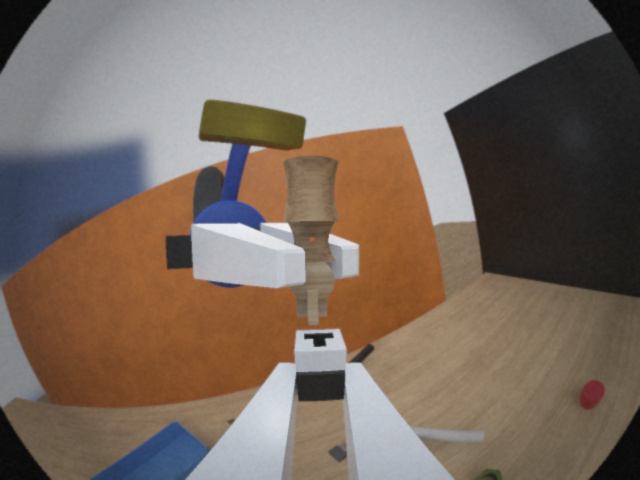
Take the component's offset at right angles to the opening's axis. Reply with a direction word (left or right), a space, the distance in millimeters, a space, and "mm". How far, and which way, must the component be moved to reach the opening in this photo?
right 2.0 mm

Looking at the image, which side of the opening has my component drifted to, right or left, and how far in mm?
Left, 2.0 mm

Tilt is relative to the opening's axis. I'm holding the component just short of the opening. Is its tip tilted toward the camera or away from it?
Away from the camera.

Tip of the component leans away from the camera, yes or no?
Yes

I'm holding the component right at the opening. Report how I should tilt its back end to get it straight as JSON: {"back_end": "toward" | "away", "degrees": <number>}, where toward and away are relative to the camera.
{"back_end": "away", "degrees": 3}

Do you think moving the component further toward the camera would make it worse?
Yes
